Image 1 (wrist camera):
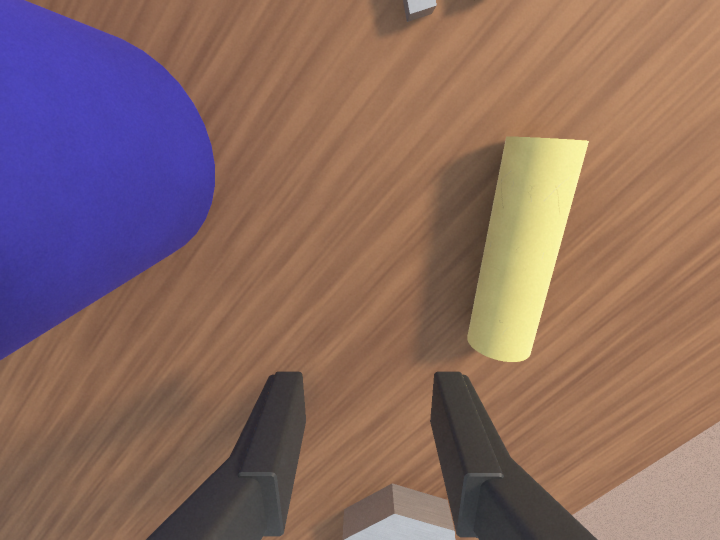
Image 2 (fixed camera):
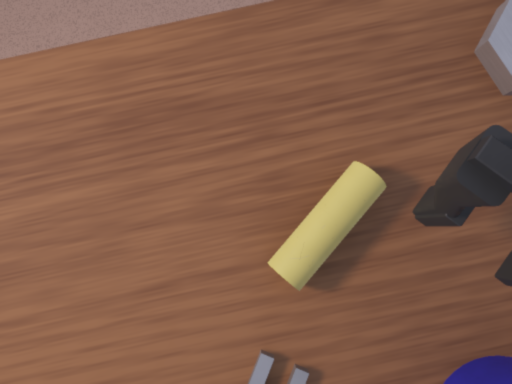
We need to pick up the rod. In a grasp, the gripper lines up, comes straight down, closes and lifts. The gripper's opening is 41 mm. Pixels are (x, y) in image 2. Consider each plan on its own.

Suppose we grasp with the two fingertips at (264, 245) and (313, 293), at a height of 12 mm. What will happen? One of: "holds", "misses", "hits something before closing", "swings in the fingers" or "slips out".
holds

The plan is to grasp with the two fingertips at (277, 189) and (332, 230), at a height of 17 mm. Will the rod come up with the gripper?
No.

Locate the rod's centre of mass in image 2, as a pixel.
(326, 225)

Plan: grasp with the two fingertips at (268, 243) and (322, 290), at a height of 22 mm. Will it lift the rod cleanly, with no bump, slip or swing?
No.

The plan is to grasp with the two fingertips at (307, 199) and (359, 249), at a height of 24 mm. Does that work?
No.

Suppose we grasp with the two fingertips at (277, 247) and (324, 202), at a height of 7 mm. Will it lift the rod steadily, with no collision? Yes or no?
No

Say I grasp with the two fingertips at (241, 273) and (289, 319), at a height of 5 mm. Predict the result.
The fingers miss it, and close on air.
